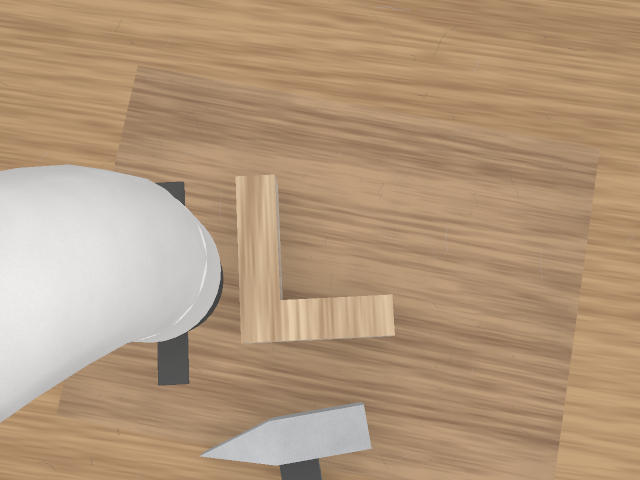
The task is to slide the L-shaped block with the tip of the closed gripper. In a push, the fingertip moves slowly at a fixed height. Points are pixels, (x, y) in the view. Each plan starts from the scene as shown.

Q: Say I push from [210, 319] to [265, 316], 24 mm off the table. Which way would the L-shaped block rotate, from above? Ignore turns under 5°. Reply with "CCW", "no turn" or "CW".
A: CCW

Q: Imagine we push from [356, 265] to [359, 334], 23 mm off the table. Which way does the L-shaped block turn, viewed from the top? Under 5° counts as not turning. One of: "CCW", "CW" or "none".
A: CW

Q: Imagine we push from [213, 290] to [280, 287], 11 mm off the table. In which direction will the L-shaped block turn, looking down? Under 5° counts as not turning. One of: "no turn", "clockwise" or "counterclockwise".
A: no turn

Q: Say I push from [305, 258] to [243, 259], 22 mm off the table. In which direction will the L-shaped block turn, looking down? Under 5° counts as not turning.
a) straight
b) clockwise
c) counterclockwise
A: c

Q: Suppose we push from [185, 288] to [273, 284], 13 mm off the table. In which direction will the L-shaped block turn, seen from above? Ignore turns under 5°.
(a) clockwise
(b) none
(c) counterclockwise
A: b

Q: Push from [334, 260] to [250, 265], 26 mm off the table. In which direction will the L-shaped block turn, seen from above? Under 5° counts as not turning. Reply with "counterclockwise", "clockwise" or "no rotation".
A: counterclockwise

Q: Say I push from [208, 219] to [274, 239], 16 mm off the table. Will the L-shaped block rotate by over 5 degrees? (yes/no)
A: yes

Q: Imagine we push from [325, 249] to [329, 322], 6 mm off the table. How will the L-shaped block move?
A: It slides, and turns clockwise by about 15° (seen from above).

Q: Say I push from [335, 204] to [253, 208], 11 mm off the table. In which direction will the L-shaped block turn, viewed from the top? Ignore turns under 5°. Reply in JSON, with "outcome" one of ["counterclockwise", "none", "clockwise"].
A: {"outcome": "counterclockwise"}

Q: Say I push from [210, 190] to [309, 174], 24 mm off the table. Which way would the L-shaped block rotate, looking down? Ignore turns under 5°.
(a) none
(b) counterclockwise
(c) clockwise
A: c

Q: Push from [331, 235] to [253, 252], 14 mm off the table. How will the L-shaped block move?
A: It slides, and turns counterclockwise by about 15° (seen from above).
